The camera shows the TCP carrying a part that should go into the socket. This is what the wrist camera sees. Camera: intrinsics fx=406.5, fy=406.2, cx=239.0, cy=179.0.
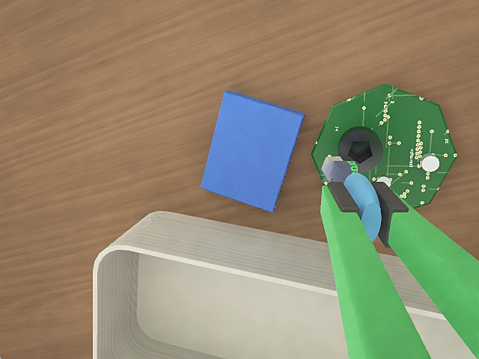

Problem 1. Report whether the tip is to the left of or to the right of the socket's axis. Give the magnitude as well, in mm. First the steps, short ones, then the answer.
Tip at (332, 165), socket at (360, 151)
Gap along the axis ≈ 12.1 mm
Pushed straight in, it lands at (332, 159)
Its miss has a component of 27.2 px left
Scale that way ≈ 2.18 px/mm
Offset = 27.2 / 2.18 = 12.5 mm
Final answer: Left, 12.5 mm
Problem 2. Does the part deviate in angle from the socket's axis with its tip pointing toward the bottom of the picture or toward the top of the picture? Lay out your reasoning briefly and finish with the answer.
Tip at (332, 165)
50 mm back along its center line: (363, 213)
If it were straight, that would be at (330, 200)
The difference has a component of 11.8 px toward the bottom of the picture
At about 2.82 px/mm, that's 11.8 / 2.82 = 4.2 mm
Its tail end leans asin(4.2 / 50) = 5° that way, so its tip points toward the top of the picture
Final answer: Up
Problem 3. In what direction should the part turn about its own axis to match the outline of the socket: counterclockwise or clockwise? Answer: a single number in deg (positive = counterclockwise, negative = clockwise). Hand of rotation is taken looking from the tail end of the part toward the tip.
2
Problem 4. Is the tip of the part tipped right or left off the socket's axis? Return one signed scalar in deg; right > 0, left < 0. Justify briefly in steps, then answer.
Tip at (332, 165)
50 mm back along its center line: (363, 213)
If it were straight, that would be at (330, 200)
The difference has a component of 35.0 px right
At about 3.08 px/mm, that's 35.0 / 3.08 = 11.4 mm
Its tail end leans asin(11.4 / 50) = 13° that way, so its tip points left
Final answer: -13
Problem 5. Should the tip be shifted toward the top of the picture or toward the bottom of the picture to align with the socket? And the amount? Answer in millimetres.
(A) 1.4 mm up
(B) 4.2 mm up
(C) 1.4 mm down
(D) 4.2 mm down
B
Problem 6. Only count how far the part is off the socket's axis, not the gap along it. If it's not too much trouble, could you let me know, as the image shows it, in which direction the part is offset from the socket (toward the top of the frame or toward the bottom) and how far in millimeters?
Toward the bottom of the frame, 4.2 mm
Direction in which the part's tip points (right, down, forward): [0.00, -0.36, 0.93]
